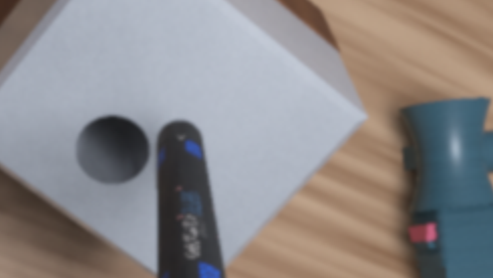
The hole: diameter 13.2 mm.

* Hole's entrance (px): (112, 150)
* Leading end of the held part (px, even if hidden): (179, 141)
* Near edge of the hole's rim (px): (110, 115)
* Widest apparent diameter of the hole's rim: 75 px
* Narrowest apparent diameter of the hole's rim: 69 px
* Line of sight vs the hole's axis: 22.9°
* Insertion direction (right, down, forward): [-0.03, -0.48, 0.88]
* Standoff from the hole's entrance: 12.3 mm
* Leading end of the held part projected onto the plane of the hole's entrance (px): (176, 114)
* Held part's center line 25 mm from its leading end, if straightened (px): (187, 206)
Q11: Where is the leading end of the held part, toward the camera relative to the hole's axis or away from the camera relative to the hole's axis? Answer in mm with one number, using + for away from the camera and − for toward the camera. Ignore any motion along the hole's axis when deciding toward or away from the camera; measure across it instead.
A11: -6.0
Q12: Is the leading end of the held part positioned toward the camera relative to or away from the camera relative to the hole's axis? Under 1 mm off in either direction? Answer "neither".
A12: Toward
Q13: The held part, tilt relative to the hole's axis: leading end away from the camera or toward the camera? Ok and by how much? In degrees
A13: 11.0° away
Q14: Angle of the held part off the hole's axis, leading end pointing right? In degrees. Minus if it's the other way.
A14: +1.2
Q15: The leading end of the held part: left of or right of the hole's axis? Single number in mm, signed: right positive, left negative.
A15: +11.4
